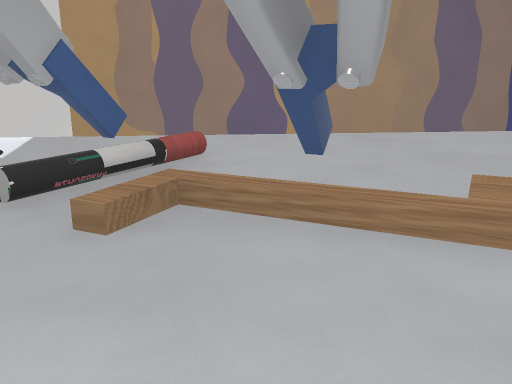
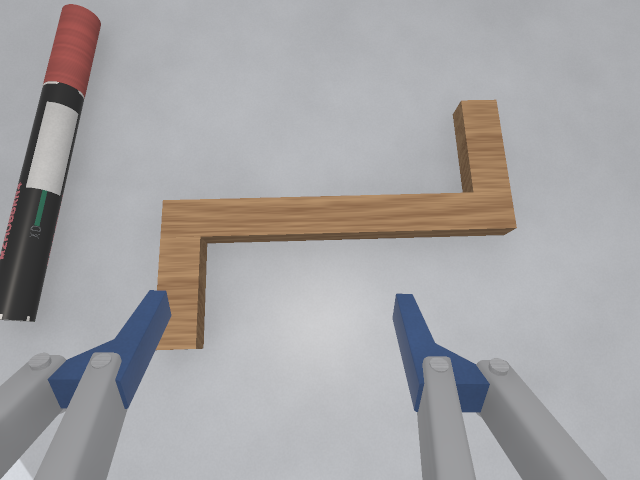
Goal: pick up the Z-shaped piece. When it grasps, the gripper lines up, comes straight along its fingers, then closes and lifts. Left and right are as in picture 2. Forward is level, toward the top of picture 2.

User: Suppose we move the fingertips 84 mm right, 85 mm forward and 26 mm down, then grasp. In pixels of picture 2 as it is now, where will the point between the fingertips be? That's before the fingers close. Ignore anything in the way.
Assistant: [480, 117]

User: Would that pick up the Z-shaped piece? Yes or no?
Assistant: Yes
